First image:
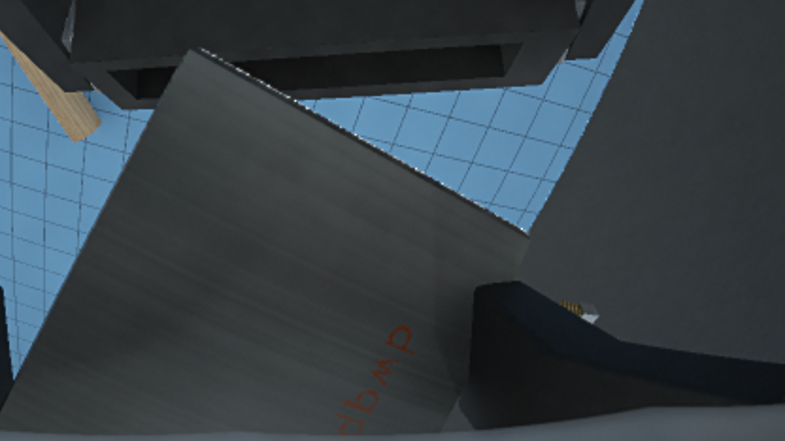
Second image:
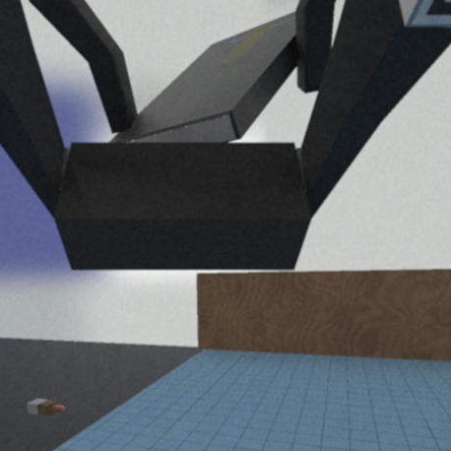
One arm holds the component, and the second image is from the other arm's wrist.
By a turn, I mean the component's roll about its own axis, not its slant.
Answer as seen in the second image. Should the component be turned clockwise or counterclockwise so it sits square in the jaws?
clockwise
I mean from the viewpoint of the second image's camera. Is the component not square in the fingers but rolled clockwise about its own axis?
no
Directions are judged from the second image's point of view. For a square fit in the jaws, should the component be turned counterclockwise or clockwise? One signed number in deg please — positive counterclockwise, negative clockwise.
-13.6
